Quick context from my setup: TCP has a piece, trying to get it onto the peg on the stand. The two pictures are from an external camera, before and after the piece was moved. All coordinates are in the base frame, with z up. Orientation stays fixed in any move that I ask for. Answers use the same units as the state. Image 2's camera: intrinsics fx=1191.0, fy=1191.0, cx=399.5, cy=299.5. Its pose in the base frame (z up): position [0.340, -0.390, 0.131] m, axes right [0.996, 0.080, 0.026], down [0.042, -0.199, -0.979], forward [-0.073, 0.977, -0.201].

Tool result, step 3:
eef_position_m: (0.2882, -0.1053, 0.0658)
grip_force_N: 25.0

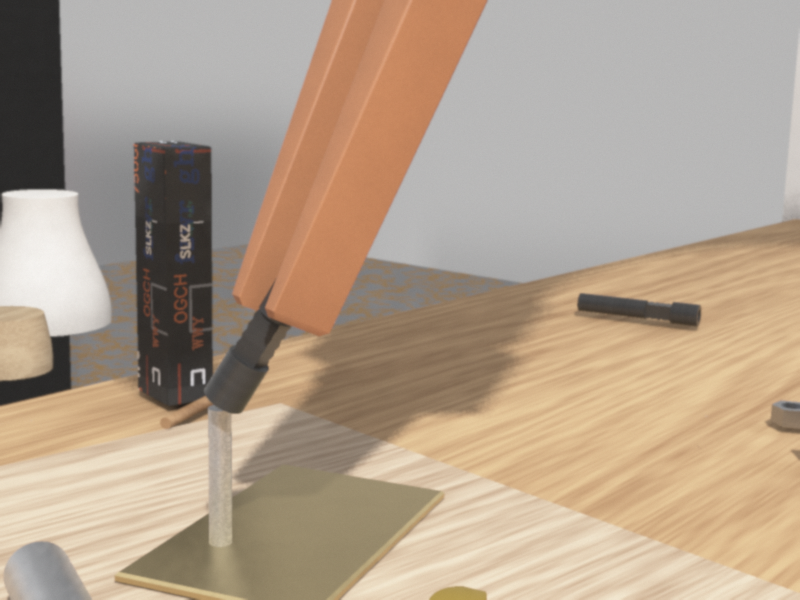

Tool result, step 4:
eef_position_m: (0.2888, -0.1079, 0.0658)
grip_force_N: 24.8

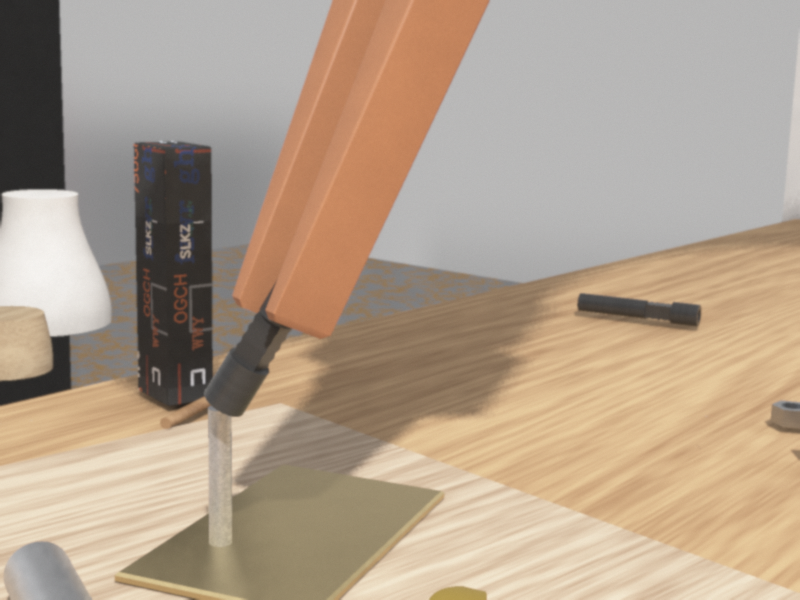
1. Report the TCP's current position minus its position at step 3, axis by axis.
(0.0006, -0.0026, 0.0000)

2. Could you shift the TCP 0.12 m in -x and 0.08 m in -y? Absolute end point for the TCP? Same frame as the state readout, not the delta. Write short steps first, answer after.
Now at (0.2888, -0.1079, 0.0658)
Move by (-0.1200, -0.0800, 0.0000)
x: 0.2888 - 0.1200 = 0.1688
y: -0.1079 - 0.0800 = -0.1879
z: 0.0658 + 0.0000 = 0.0658
Final answer: (0.1688, -0.1879, 0.0658)
